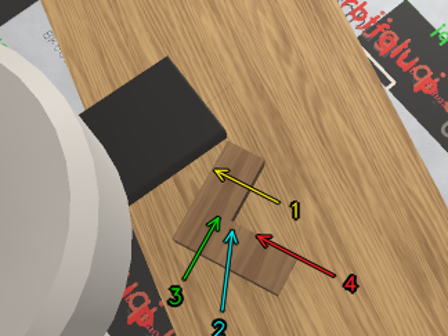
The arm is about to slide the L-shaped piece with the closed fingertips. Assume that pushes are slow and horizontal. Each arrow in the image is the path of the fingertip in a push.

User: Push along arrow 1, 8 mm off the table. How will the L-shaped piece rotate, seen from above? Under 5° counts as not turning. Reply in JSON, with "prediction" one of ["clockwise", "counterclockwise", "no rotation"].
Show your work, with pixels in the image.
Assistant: The push goes from [278, 202] to [215, 170].
In the image, it goes mostly left.
The center of mass is at [233, 223].
The push's line passes above the center of mass.
Pushing left, above the center of mass, turns it counterclockwise.
Answer: {"prediction": "counterclockwise"}
